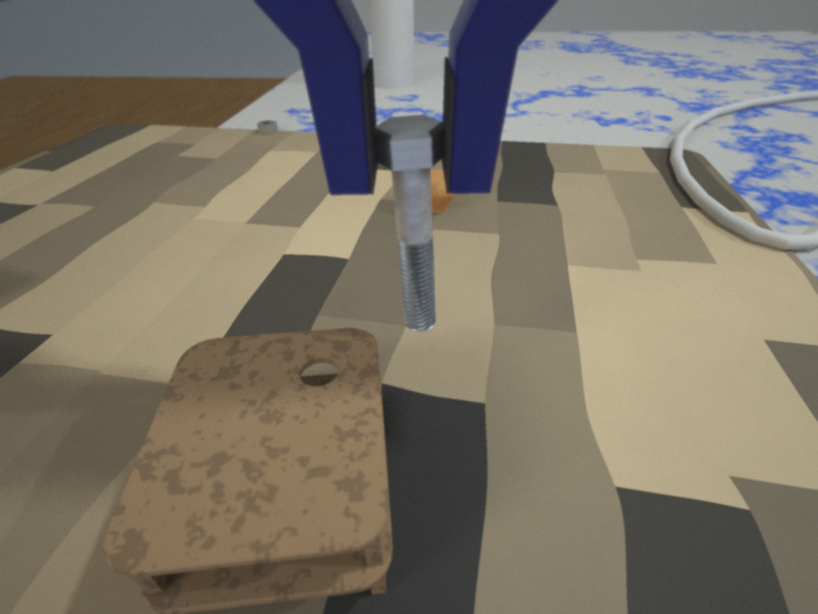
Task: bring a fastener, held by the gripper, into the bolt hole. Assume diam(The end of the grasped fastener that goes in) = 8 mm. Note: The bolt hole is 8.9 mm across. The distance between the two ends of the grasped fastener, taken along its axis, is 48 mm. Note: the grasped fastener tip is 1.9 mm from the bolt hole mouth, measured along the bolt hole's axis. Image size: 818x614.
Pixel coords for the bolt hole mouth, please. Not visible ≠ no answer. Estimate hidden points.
[318, 371]
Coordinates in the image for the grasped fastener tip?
[420, 322]
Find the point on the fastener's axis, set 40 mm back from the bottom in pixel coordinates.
[410, 168]
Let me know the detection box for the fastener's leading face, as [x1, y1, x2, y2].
[405, 312, 435, 332]
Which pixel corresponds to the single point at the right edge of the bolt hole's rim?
[338, 369]
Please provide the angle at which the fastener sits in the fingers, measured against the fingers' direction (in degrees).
3 deg
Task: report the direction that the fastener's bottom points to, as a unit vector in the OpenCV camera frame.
[0.06, 0.78, 0.62]
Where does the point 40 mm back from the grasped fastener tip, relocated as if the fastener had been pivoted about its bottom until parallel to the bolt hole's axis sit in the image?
[421, 167]
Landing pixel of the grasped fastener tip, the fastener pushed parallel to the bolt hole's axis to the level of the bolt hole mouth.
[420, 327]
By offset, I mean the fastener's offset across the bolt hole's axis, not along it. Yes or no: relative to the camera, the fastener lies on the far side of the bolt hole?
Yes
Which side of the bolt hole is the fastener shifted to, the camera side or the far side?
The far side, 11.8 mm.
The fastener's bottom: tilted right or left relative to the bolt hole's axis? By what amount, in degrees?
Right, 3 deg
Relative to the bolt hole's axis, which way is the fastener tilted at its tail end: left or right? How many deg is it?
Left, 3 deg
